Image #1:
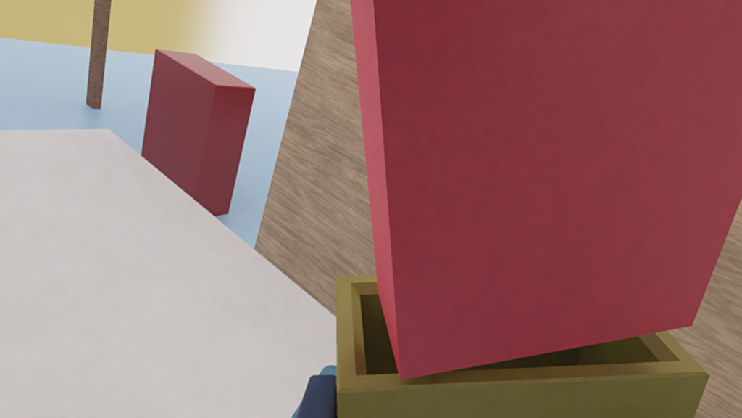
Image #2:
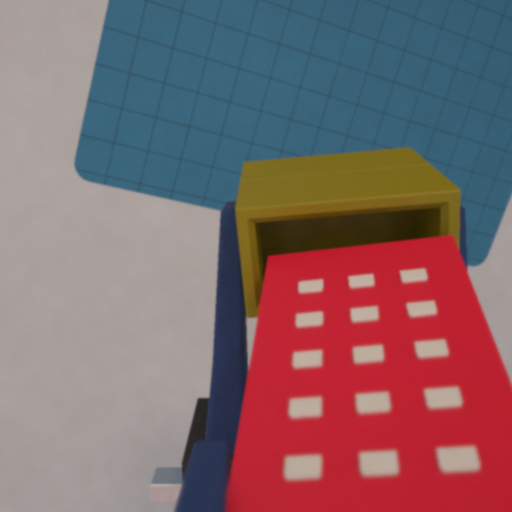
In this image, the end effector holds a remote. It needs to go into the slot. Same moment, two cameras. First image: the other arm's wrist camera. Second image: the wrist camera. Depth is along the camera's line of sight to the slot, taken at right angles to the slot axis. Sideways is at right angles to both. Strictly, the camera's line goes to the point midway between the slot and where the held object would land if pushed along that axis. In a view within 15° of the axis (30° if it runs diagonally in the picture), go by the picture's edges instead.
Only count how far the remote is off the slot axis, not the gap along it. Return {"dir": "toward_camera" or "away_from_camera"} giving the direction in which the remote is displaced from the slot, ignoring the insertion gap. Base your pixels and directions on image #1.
{"dir": "toward_camera"}
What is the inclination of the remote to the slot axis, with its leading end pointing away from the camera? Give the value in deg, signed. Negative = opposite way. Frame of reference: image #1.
10
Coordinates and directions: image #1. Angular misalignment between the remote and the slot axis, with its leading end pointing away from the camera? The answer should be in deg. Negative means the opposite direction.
10
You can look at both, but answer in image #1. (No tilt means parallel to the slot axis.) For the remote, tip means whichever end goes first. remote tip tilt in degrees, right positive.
2
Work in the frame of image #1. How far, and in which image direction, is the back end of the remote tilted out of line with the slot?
2° to the left
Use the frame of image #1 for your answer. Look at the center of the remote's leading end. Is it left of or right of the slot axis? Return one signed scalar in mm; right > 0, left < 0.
3.6
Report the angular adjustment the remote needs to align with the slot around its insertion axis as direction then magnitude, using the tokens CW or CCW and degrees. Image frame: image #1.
CW 5
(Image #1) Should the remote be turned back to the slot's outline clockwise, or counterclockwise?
clockwise
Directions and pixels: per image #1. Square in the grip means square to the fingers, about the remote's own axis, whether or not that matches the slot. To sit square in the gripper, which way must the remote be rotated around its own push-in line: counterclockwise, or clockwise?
It must be rotated clockwise, by 12 degrees.
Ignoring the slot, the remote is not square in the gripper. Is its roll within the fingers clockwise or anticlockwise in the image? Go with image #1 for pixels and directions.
Anticlockwise
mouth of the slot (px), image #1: x=497, y=317
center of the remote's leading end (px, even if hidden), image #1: x=522, y=311
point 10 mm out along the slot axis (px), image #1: x=504, y=264
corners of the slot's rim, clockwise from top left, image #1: x=359, y=287, x=597, y=279, x=663, y=353, x=366, y=366
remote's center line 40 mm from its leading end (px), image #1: x=554, y=44
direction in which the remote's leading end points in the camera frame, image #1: [0.08, 0.83, 0.55]
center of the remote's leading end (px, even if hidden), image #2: x=362, y=277
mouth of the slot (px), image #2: x=349, y=257
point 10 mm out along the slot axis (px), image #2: x=355, y=272
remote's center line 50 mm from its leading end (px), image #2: x=377, y=432
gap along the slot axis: 3.9 mm
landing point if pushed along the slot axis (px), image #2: x=359, y=271
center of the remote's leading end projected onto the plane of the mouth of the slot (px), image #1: x=518, y=332
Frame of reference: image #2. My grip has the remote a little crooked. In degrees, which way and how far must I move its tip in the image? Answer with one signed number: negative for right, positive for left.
8°
